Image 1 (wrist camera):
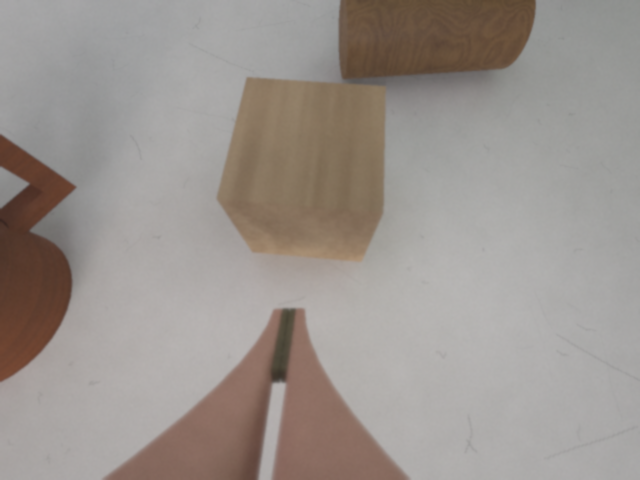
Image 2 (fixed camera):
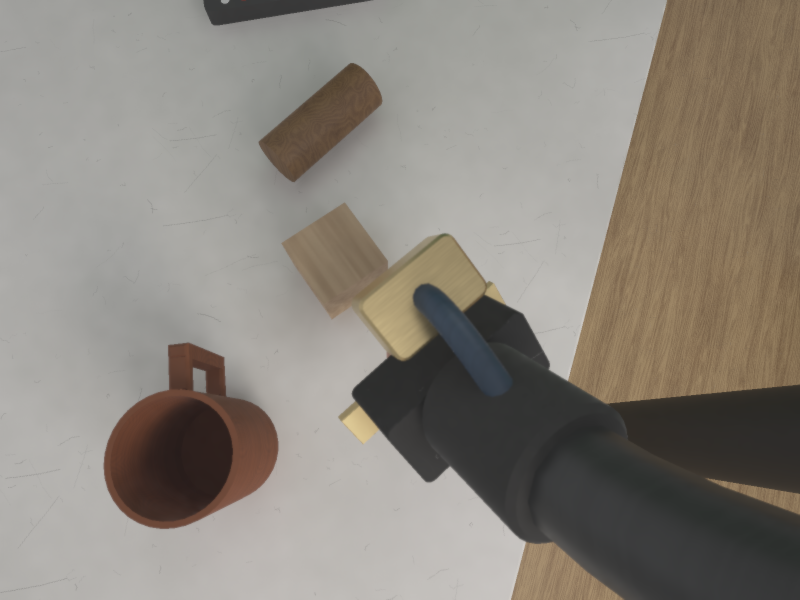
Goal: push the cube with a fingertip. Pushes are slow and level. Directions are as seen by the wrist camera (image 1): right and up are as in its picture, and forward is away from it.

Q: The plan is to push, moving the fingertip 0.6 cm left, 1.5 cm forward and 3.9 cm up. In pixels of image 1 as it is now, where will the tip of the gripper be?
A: (279, 201)

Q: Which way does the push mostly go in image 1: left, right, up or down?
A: up

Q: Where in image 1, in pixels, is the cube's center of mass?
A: (310, 179)

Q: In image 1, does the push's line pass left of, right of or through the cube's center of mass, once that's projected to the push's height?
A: Left of it

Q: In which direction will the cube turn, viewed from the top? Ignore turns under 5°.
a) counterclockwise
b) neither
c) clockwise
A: c

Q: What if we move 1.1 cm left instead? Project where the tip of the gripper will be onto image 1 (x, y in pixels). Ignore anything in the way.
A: (256, 313)
